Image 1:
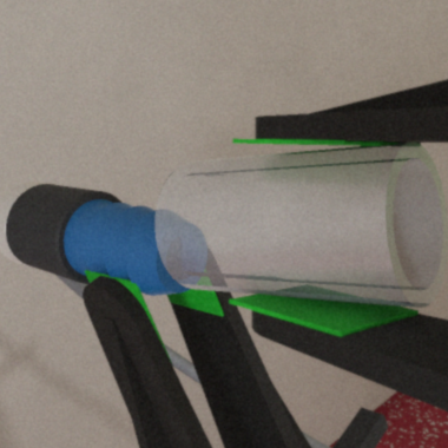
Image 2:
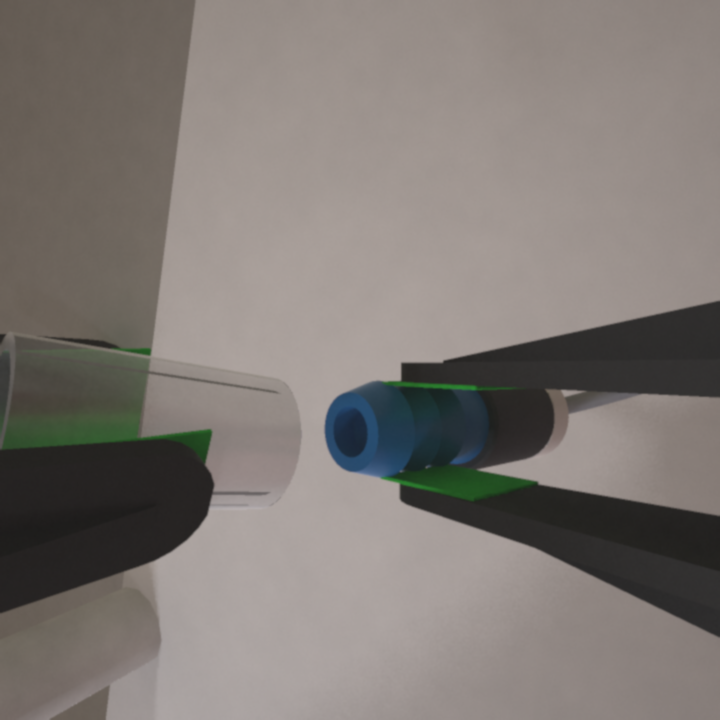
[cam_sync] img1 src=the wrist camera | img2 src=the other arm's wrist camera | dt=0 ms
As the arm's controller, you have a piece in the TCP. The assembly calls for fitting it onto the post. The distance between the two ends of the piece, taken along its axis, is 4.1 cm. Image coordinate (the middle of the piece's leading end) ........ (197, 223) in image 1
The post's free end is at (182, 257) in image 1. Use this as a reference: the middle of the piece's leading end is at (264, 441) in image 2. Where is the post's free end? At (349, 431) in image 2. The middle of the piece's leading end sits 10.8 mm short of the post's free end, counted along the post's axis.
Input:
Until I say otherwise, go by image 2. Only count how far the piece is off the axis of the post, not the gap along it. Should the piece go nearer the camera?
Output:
Yes
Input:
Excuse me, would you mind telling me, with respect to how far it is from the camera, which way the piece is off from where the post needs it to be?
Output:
Too far from the camera
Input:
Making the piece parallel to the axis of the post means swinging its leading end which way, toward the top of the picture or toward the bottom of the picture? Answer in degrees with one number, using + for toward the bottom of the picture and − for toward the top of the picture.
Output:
-9
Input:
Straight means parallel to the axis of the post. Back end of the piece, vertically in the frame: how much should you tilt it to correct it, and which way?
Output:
9°, down
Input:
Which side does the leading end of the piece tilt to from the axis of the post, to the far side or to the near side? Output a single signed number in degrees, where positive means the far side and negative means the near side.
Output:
-1
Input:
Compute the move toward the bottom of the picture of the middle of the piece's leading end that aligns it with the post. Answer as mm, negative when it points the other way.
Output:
-0.2
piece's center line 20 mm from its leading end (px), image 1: (292, 223)
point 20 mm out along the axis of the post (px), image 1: (258, 275)
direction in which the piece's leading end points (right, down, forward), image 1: [-0.76, 0.10, 0.64]
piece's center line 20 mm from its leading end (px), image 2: (151, 432)
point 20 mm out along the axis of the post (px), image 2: (252, 441)
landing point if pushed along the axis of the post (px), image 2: (312, 436)
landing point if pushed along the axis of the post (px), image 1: (158, 217)
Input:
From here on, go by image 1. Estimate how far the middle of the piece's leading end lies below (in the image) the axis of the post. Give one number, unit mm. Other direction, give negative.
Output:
-6.7
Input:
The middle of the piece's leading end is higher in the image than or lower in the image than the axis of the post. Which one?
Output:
higher
